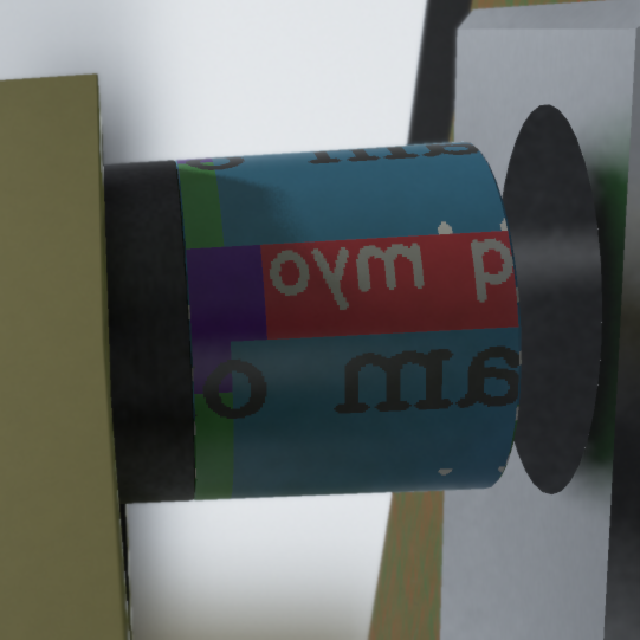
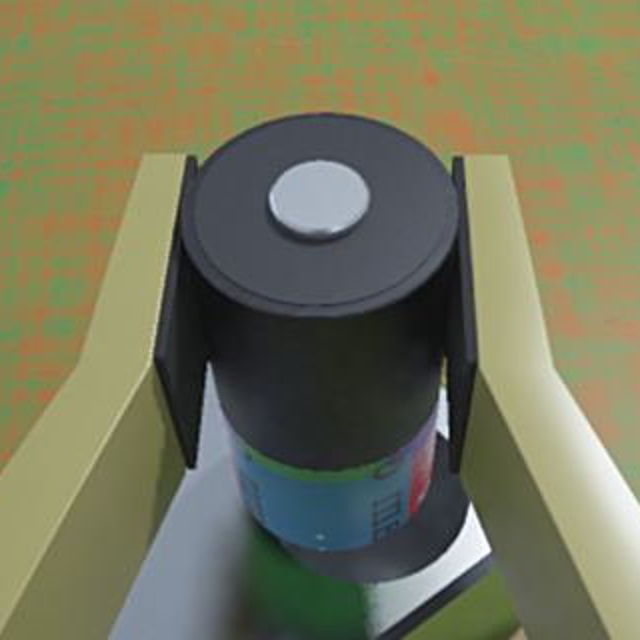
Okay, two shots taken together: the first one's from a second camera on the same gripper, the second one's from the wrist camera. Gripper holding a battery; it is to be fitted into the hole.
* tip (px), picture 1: x=475, y=314
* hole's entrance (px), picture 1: x=541, y=299
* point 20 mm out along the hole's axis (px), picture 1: x=257, y=302
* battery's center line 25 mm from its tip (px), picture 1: x=142, y=331
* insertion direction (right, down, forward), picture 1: [0.99, -0.01, -0.11]
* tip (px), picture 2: x=333, y=461
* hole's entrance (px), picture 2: x=367, y=490
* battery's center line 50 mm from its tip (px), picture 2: x=319, y=203
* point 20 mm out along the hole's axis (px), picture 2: x=369, y=407
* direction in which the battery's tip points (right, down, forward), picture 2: [0.00, 0.64, 0.77]
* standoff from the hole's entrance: 3.5 mm
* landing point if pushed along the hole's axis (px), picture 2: x=333, y=474
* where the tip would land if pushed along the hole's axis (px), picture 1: x=523, y=314
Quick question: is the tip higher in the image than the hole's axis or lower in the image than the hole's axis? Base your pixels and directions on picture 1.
lower
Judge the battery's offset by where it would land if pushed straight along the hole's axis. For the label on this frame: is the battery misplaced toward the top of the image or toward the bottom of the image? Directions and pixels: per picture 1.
Bottom
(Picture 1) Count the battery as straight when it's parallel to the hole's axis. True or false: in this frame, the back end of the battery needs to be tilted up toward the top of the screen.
True
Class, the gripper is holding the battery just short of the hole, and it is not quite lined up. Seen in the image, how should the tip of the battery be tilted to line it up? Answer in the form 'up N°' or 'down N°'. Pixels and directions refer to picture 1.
down 2°
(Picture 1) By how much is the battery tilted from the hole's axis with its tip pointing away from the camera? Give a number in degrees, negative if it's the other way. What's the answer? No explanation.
1
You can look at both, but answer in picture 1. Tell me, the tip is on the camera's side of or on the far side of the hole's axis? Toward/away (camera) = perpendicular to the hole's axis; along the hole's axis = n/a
far side
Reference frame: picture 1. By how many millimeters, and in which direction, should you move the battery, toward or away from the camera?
5.1 mm toward the camera
